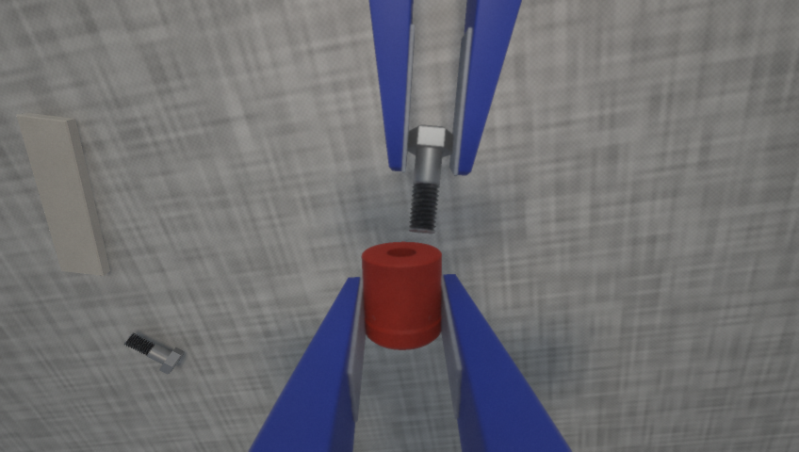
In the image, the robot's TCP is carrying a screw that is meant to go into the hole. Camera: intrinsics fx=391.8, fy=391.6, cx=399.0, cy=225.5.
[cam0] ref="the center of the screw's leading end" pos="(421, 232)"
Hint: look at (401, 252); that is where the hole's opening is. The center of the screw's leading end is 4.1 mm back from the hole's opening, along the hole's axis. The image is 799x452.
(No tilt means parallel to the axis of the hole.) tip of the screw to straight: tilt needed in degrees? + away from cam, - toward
+19.2°

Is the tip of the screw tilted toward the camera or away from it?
toward

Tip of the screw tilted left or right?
Left

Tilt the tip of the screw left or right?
Right

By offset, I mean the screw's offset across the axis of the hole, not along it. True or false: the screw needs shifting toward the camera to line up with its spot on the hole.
True

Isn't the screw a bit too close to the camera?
No

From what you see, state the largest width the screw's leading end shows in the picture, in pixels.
27 px

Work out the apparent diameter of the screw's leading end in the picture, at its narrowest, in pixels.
2 px

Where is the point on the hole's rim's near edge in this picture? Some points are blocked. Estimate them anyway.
(401, 257)

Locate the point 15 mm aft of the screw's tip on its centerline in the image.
(426, 180)

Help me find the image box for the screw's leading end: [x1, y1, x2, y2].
[408, 230, 435, 233]

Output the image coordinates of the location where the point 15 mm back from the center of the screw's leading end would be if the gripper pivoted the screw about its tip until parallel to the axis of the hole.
(421, 179)

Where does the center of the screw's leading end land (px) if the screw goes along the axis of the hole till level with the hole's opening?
(421, 246)
